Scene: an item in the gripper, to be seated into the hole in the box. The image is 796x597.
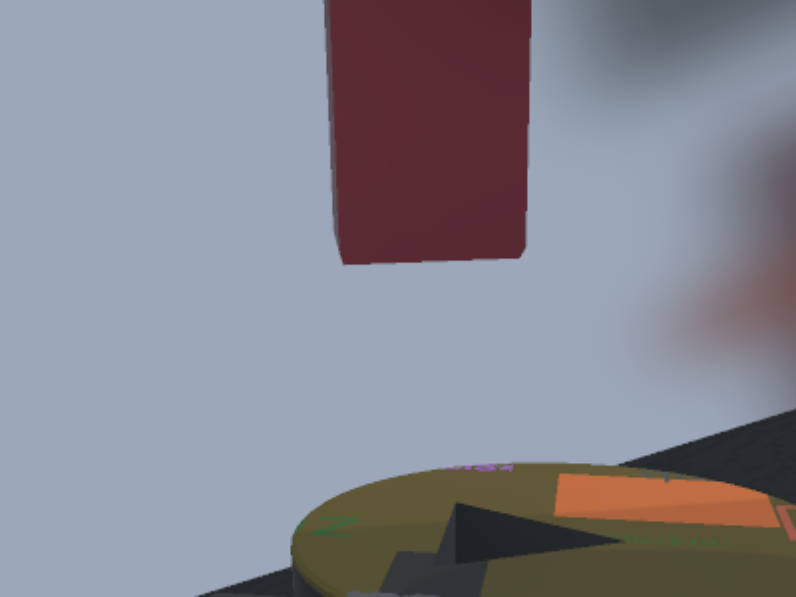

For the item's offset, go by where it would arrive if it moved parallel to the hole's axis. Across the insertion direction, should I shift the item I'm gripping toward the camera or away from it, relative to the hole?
I should shift it toward the camera.
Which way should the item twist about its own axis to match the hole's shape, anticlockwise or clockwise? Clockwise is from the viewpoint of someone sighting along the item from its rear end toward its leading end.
clockwise
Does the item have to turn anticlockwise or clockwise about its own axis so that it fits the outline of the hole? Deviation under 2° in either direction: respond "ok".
clockwise
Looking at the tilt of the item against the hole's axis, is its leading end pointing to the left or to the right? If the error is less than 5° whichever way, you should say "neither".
neither
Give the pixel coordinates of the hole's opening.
[505, 535]
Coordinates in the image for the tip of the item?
[401, 254]
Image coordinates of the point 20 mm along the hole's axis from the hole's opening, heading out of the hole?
[509, 342]
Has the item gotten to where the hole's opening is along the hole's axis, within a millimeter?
no
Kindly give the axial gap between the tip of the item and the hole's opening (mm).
27.5 mm
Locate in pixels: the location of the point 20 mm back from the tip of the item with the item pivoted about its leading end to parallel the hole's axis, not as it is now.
[396, 20]
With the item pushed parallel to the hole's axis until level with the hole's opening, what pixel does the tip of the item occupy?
[406, 525]
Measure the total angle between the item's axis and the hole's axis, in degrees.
0°
